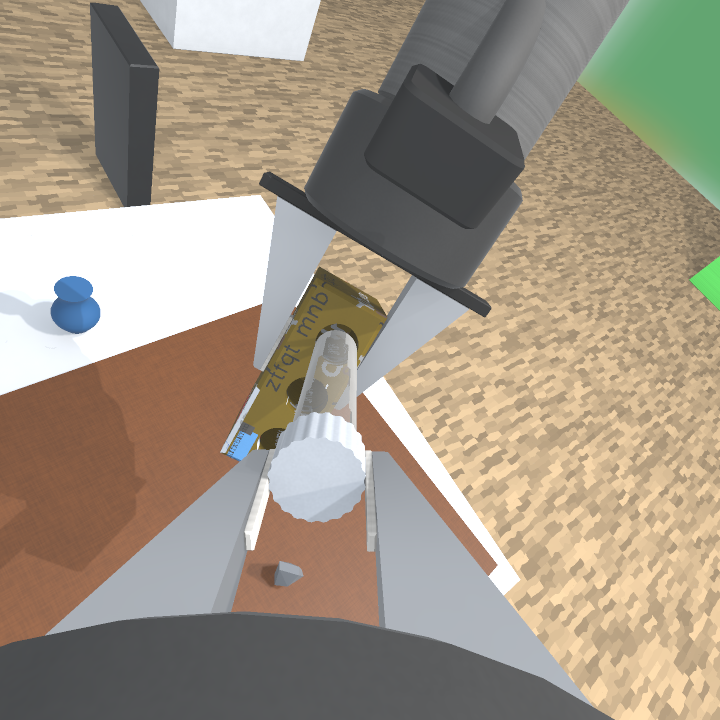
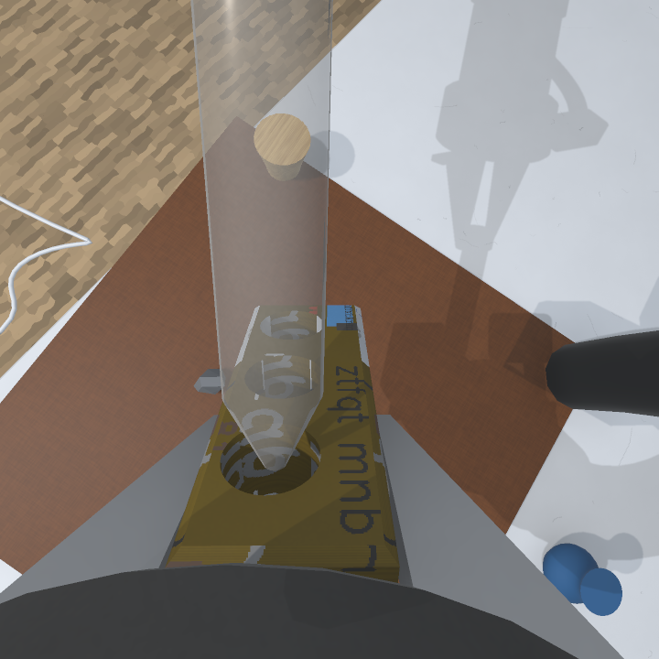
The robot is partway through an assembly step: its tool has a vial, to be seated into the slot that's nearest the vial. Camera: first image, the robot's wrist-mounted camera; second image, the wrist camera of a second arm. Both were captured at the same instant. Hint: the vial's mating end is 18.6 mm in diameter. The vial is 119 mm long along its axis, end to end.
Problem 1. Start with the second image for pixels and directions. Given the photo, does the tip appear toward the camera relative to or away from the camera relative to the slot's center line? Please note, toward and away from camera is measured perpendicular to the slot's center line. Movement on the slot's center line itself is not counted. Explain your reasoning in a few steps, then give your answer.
The second image: tip at (275, 462), slot at (271, 455)
The first image: tip at (337, 339), slot at (336, 345)
Let g be the gap along the axis, d the offset away from the second image's camera, and s the offset to the right in the second image
s ≈ 0.7 mm
In the second image it looks -1.4 mm out along the axis: 0.73 g + 0.68 d = -1.4
In the first image it looks -2.4 mm out along the axis: 0.25 g + 0.89 d - 0.37 s = -2.4
Solving: g = 0.4 mm, d = -2.5 mm
So: Toward
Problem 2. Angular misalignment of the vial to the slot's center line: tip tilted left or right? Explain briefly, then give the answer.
Tip at (275, 462)
50 mm back along its center line: (268, 208)
If it were straight, that would be at (257, 212)
The difference has a component of 11.2 px right
At about 6.59 px/mm, that's 11.2 / 6.59 = 1.7 mm
Its tail end leans asin(1.7 / 50) = 2° that way, so its tip points left
So: Left
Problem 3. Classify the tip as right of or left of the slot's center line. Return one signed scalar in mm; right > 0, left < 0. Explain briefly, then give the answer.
Tip at (275, 462), slot at (271, 455)
Gap along the axis ≈ 0.3 mm
Pushed straight in, it lands at (275, 463)
Its miss has a component of 3.6 px right
Scale that way ≈ 4.99 px/mm
Offset = 3.6 / 4.99 = 0.7 mm
So: 0.7
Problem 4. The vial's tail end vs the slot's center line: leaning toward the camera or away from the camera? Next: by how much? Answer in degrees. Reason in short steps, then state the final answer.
Tip at (275, 462)
50 mm back along its center line: (268, 208)
If it were straight, that would be at (257, 212)
The difference has a component of 4.6 px away from the camera
At about 1.48 px/mm, that's 4.6 / 1.48 = 3.1 mm
Its tail end leans asin(3.1 / 50) = 4° that way, so its tip points toward the camera
So: 4° away
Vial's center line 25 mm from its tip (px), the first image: (334, 356)
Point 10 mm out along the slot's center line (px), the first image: (337, 350)
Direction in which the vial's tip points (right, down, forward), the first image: [-0.01, -0.31, 0.95]
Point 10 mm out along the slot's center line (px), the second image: (268, 416)
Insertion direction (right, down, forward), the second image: [-0.01, 0.89, 0.45]
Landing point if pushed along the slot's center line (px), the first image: (337, 339)
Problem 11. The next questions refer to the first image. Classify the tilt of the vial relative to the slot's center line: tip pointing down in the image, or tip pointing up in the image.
Up
